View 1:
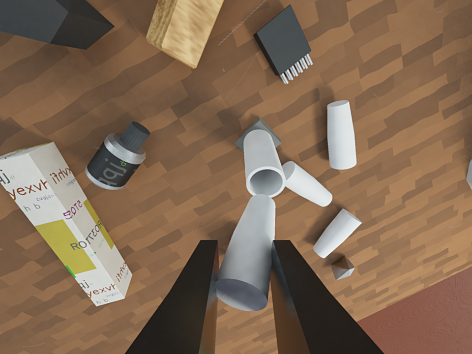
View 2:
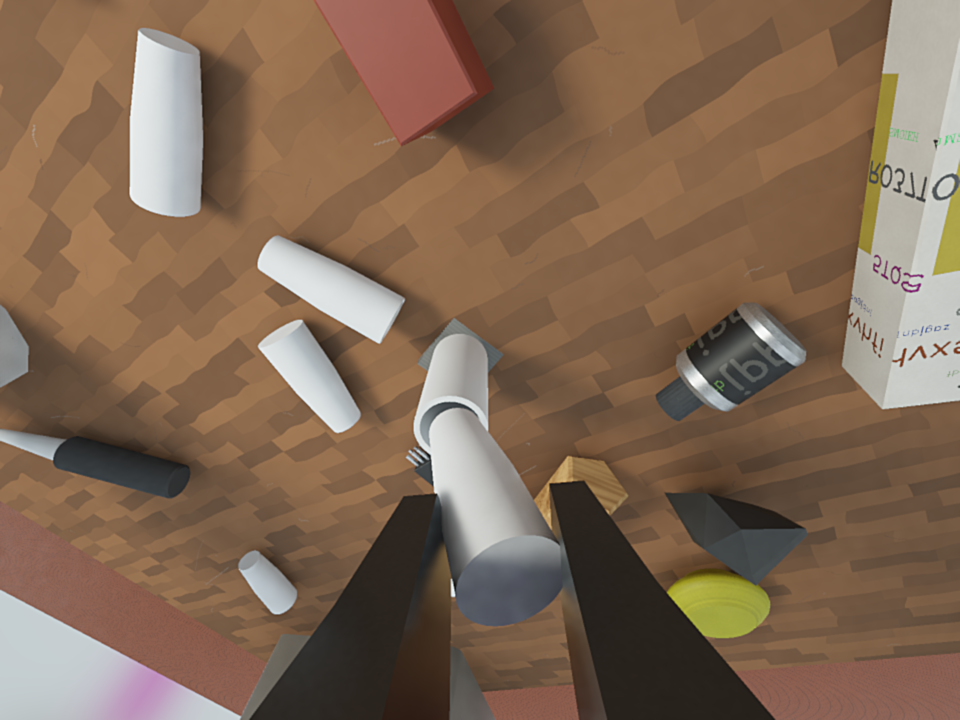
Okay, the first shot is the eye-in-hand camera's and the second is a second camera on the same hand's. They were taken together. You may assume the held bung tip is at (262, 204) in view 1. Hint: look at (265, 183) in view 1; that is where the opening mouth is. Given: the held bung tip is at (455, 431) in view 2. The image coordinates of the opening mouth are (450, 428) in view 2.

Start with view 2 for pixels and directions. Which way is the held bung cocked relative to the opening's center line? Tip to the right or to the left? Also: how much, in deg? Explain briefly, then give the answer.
Tip at (455, 431)
30 mm back along its center line: (488, 517)
If it were straight, that would be at (444, 525)
The difference has a component of 42.8 px to the right
At about 5.66 px/mm, that's 42.8 / 5.66 = 7.6 mm
Its back end leans asin(7.6 / 30) = 15° that way, so its tip points to the left
=> 15° left

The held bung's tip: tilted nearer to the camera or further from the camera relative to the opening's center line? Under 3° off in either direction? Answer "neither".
Further

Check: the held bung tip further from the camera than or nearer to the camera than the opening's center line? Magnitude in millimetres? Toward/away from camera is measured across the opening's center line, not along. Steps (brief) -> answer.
View 2: tip at (455, 431), opening at (450, 428)
View 1: tip at (262, 204), opening at (265, 183)
Let g be the gap along the axis, d the offset away from view 2's camera, and s the offset to the right in view 2
s ≈ 1.2 mm
In view 2 it looks 0.4 mm out along the axis: 0.54 g + 0.84 d - 0.01 s = 0.4
In view 1 it looks 9.6 mm out along the axis: 0.6 g - 0.71 d - 0.38 s = 9.6
Solving: g = 9.8 mm, d = -5.8 mm
=> 5.8 mm nearer

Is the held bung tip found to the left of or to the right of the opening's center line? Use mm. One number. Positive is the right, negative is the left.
1.2
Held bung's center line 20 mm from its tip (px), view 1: (254, 236)
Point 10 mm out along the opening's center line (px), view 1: (268, 195)
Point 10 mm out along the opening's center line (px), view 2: (448, 451)
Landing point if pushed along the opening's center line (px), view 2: (457, 410)
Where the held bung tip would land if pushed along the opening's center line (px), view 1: (260, 191)

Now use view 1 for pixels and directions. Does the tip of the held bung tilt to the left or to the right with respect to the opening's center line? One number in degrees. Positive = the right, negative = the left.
15

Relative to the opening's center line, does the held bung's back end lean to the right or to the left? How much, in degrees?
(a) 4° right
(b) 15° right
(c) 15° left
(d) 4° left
c
